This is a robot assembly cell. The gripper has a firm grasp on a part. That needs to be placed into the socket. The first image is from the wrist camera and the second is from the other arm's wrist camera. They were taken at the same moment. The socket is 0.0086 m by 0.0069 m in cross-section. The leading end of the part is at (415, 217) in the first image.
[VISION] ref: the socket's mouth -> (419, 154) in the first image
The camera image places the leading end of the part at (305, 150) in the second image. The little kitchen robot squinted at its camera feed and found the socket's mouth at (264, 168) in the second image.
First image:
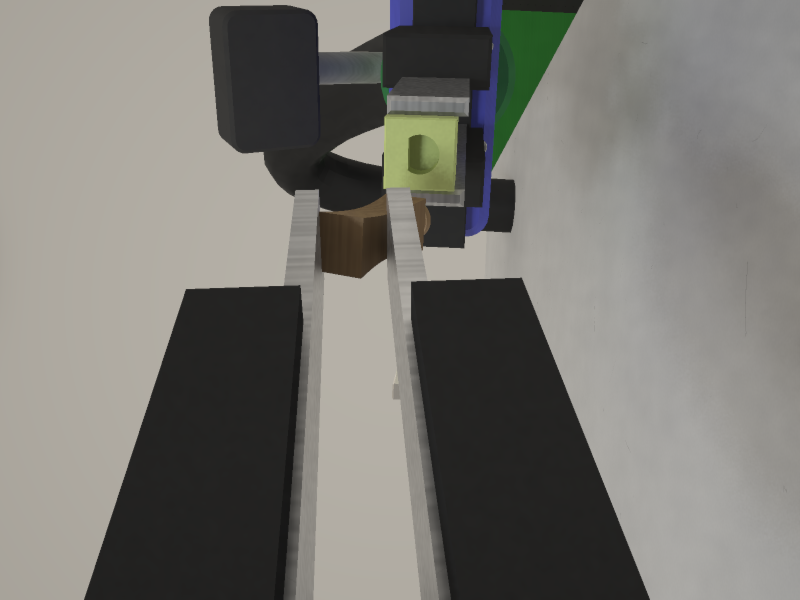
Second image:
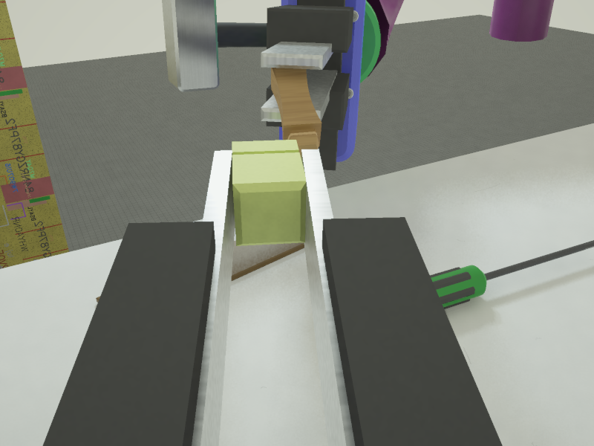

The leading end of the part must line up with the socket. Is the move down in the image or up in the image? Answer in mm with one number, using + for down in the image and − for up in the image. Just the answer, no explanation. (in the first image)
-11.5
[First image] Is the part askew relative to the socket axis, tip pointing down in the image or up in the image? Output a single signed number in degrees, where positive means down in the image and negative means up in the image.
+4
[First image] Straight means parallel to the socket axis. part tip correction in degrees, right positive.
-20
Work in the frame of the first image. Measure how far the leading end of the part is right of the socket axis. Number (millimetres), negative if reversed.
-0.1
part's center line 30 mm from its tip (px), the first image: (346, 242)
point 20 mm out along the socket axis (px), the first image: (413, 170)
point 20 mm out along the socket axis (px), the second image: (260, 137)
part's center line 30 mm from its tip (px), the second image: (289, 81)
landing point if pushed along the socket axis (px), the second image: (310, 167)
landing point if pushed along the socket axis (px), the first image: (418, 206)
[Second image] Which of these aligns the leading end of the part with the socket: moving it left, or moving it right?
left
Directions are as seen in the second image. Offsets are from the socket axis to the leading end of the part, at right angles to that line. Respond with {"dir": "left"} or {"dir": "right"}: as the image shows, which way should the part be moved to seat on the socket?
{"dir": "left"}
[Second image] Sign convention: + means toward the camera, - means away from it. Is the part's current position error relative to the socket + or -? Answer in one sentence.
The error is -.
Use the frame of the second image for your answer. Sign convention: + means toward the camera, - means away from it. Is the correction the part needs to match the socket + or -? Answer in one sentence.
The correction is +.
